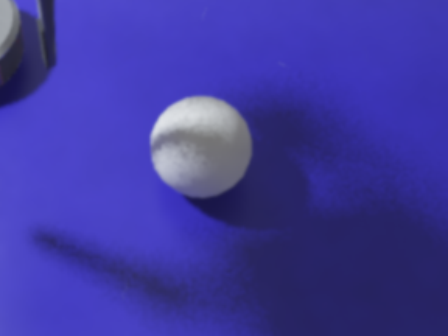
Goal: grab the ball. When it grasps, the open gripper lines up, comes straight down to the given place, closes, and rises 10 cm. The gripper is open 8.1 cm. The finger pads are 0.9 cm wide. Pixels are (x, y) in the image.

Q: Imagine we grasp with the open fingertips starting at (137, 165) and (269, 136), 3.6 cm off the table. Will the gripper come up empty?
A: No.
